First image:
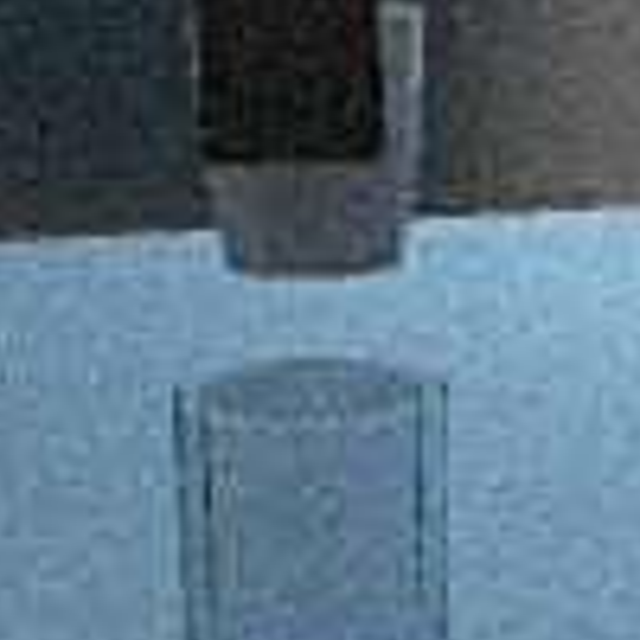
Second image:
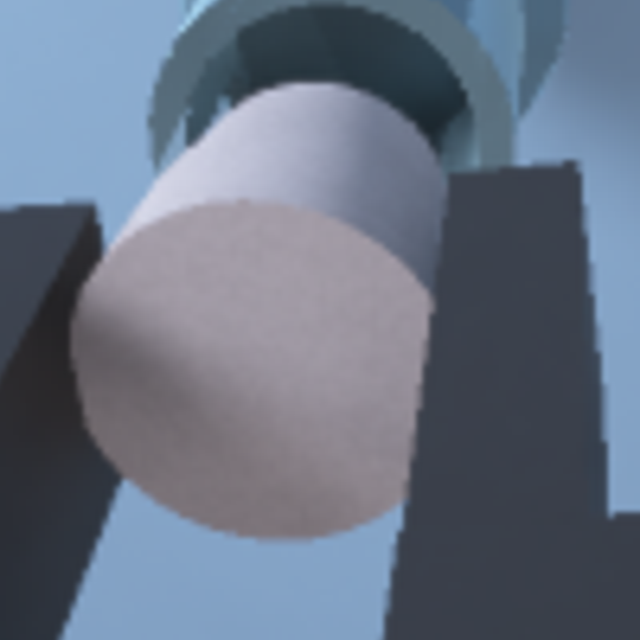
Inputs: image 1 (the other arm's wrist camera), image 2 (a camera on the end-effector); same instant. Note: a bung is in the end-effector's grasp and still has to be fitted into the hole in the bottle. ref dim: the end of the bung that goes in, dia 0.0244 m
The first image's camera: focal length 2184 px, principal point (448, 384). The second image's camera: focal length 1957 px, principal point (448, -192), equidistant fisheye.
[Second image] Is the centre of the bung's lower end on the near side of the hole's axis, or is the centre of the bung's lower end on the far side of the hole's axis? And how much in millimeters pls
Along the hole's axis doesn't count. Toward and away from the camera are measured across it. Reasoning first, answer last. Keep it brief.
The second image: leading end at (320, 202), hole at (330, 142)
The first image: leading end at (315, 262), hole at (310, 391)
Let g be the gap along the axis, d the offset away from the second image's camera, and s the offset to the right in the second image
s ≈ 0.5 mm
In the second image it looks 4.8 mm out along the axis: 0.39 g + 0.92 d = 4.8
In the first image it looks 14.6 mm out along the axis: 0.97 g + 0.11 d - 0.24 s = 14.6
Solving: g = 15.3 mm, d = -1.3 mm
Answer: near side, 1.3 mm
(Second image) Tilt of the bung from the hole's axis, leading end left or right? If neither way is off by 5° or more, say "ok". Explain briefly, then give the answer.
Leading end at (320, 202)
20 mm back along its center line: (280, 321)
If it were straight, that would be at (287, 319)
The difference has a component of 6.3 px left
At about 14.56 px/mm, that's 6.3 / 14.56 = 0.4 mm
Its tail end leans asin(0.4 / 20) = 1° that way, so its leading end points right
Answer: ok
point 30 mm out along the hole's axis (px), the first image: (301, 132)
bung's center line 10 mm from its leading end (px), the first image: (311, 174)
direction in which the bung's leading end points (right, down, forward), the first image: [0.02, 0.97, 0.23]
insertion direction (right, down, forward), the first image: [0.02, 0.97, 0.26]
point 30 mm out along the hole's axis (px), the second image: (285, 299)
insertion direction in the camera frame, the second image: [0.05, -0.21, 0.98]
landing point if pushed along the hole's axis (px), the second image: (340, 130)
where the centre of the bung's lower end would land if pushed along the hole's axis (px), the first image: (319, 393)
